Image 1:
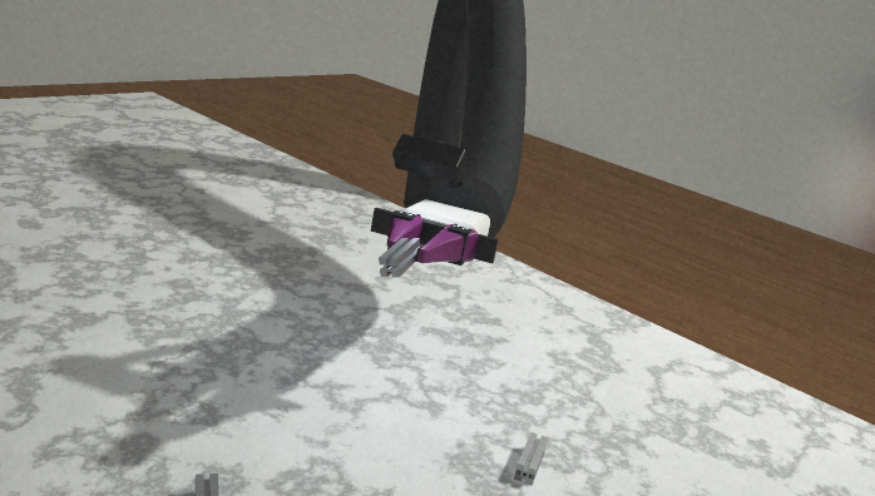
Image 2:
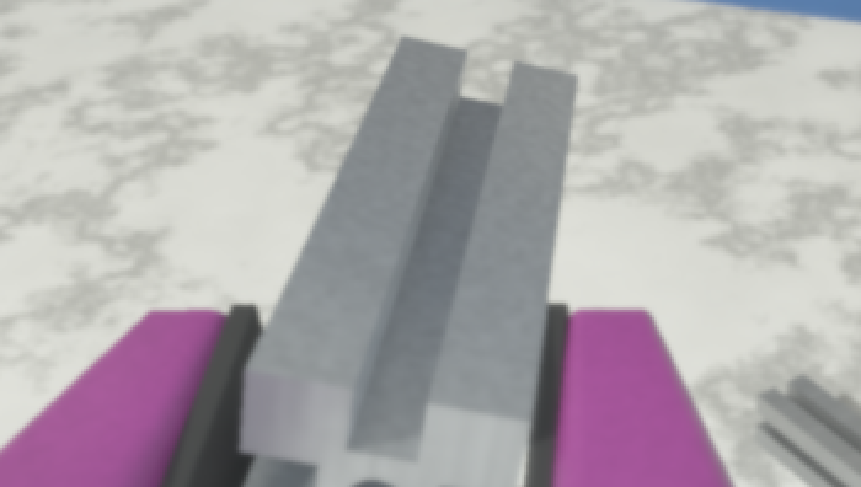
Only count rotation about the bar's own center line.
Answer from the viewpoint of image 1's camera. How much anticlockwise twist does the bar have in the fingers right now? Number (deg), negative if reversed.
+13

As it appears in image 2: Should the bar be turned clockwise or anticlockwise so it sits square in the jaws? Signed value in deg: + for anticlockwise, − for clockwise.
+13

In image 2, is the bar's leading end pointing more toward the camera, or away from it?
Away
